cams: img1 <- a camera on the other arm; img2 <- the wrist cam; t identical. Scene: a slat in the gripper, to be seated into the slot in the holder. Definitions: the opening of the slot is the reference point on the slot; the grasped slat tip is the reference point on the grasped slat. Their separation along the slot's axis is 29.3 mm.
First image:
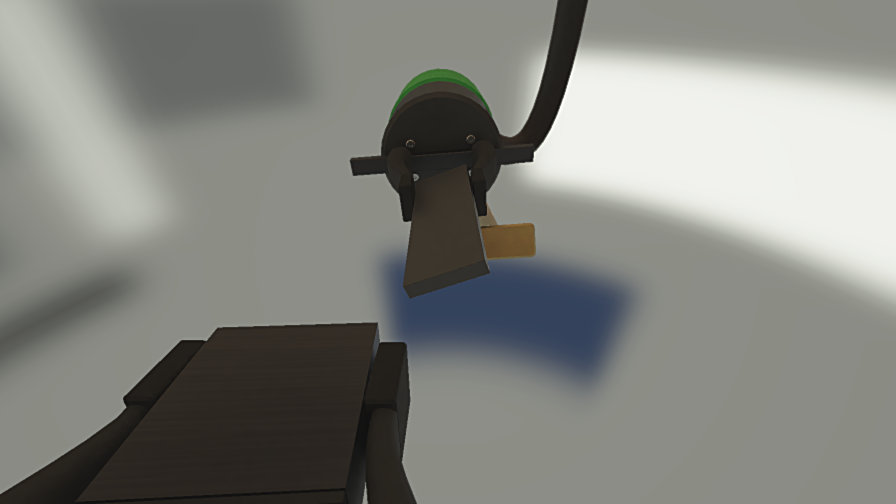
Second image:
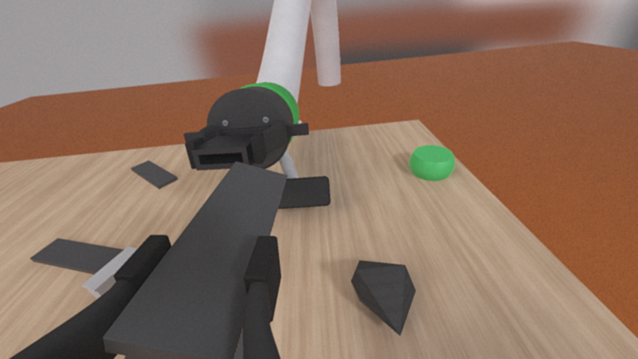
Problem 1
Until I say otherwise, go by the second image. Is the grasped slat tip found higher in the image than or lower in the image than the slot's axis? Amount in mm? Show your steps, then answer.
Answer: Tip at (261, 172), slot at (220, 159)
Gap along the axis ≈ 29.3 mm
Pushed straight in, it lands at (273, 155)
Its miss has a component of 4.7 px toward the top of the picture
Scale that way ≈ 1.57 px/mm
Offset = 4.7 / 1.57 = 3.0 mm
Answer: 3.0 mm higher

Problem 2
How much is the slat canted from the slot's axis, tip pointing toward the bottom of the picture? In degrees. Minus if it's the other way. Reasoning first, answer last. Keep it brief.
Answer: Tip at (261, 172)
50 mm back along its center line: (228, 238)
If it were straight, that would be at (221, 226)
The difference has a component of 11.8 px toward the bottom of the picture
At about 2.58 px/mm, that's 11.8 / 2.58 = 4.6 mm
Its tail end leans asin(4.6 / 50) = 5° that way, so its tip points toward the top of the picture
Answer: -5

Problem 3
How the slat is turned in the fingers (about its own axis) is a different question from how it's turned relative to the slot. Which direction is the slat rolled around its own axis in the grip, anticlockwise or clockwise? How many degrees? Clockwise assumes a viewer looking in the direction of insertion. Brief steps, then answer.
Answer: Across its tip, its midline runs from (235, 165) to (286, 179)
Square in the fingers, that would run from (235, 172) to (287, 172)
So it's rolled about 17° clockwise
Answer: 17 degrees clockwise

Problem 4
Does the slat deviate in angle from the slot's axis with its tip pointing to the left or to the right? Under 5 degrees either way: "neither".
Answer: neither

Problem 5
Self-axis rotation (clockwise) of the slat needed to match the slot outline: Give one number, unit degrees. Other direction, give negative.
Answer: -21

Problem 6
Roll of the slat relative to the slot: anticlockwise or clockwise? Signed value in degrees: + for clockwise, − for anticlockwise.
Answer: 21
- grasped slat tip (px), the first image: (446, 280)
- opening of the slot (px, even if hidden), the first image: (303, 348)
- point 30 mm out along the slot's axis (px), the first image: (333, 281)
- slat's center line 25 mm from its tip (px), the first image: (444, 239)
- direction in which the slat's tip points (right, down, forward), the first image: [0.02, 0.52, -0.85]
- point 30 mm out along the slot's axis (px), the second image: (197, 177)
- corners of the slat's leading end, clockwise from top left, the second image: (235, 161), (287, 174), (285, 183), (234, 170)
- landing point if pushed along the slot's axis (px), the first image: (451, 344)

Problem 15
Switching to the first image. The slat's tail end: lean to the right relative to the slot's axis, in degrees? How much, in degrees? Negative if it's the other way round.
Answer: 0

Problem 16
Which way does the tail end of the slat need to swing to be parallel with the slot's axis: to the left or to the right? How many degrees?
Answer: 0 degrees
